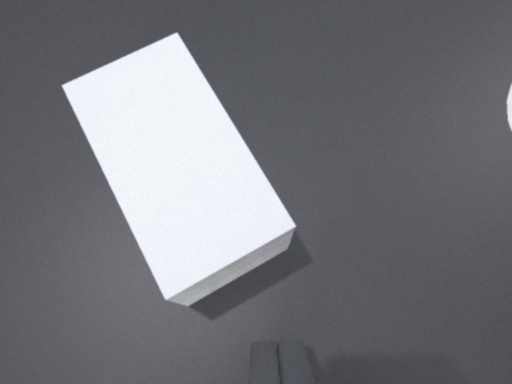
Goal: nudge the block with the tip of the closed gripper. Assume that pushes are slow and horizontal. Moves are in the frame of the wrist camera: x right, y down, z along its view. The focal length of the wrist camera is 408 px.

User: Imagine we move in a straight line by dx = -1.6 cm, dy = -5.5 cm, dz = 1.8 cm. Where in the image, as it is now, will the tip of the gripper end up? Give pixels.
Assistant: (231, 196)

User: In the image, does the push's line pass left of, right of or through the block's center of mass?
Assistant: Right of it

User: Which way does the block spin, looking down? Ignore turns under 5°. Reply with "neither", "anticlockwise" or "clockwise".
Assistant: anticlockwise

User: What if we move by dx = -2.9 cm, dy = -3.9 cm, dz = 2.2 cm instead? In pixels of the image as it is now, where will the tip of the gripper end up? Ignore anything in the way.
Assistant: (196, 237)
